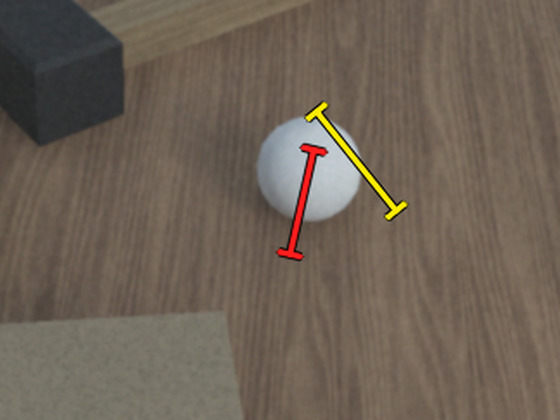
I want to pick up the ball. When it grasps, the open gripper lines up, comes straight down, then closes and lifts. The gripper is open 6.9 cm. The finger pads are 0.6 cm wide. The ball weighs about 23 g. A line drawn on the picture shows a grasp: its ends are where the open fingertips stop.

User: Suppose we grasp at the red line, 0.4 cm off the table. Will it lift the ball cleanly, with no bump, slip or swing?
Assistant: Yes.
